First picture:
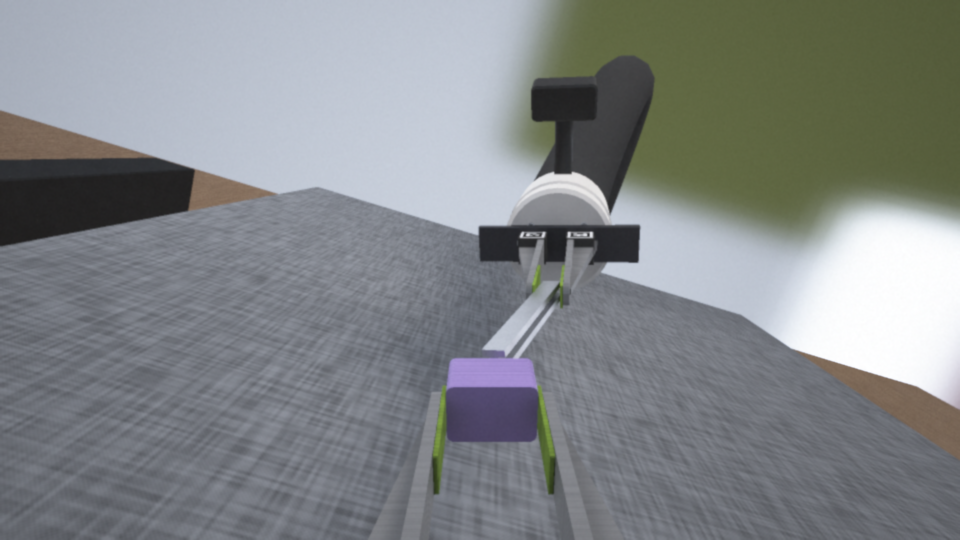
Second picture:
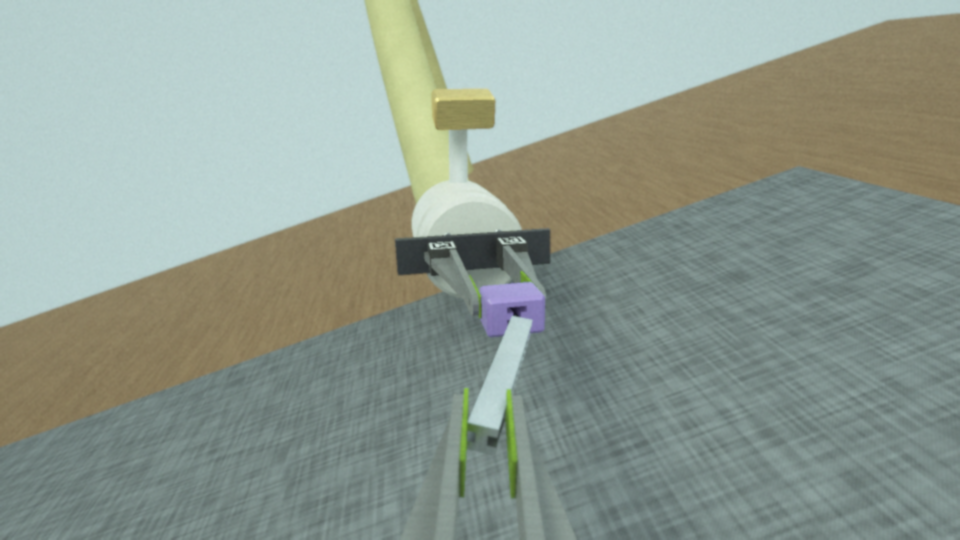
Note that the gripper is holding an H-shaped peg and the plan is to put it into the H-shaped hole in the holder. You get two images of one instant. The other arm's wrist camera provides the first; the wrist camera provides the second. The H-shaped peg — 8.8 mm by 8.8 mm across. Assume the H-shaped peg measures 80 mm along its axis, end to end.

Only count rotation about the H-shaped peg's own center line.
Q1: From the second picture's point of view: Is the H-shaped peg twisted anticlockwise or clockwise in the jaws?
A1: clockwise

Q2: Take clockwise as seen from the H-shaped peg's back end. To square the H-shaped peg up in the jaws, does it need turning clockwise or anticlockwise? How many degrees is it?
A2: 5.7° anticlockwise
